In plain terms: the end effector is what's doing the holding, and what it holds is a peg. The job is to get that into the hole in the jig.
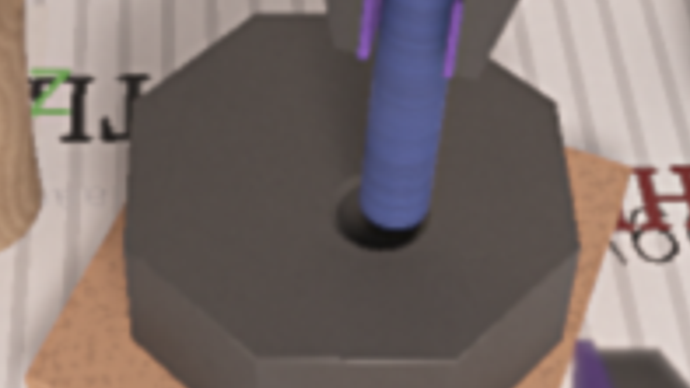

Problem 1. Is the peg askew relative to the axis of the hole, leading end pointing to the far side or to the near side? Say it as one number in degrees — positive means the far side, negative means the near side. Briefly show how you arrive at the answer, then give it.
If it were straight, the peg would be seen about 38° from end-on
It's seen about 41° from end-on
Its top leans 41 - 38 = 3° to the far side, so its leading end points to the near side
So: -3
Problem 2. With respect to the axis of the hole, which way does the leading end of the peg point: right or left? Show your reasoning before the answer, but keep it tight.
Leading end at (393, 202)
30 mm back along its center line: (408, 88)
If it were straight, that would be at (402, 94)
The difference has a component of 6.3 px right
At about 5.85 px/mm, that's 6.3 / 5.85 = 1.1 mm
Its top leans asin(1.1 / 30) = 2° that way, so its leading end points left
So: left
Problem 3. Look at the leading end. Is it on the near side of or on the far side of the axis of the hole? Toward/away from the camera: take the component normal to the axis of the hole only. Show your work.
Leading end at (393, 202), hole at (379, 211)
Gap along the axis ≈ 8.1 mm
Pushed straight in, it lands at (391, 229)
Its miss has a component of 16.6 px to the near side
Scale that way ≈ 4.3 px/mm
Offset = 16.6 / 4.3 = 3.9 mm
So: near side
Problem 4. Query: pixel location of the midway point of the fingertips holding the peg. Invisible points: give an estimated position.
(414, 35)
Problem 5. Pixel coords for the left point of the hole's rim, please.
(336, 207)
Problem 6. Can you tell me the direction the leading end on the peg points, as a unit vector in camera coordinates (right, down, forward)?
[-0.02, 0.77, 0.64]
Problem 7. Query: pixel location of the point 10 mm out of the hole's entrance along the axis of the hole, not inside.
(381, 177)
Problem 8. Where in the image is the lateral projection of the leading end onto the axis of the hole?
(381, 184)
